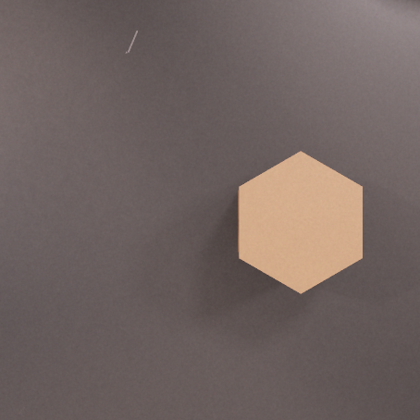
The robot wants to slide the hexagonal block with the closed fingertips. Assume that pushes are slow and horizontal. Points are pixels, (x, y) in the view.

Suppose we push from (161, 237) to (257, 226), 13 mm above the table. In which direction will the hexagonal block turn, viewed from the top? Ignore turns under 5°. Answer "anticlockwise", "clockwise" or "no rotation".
no rotation
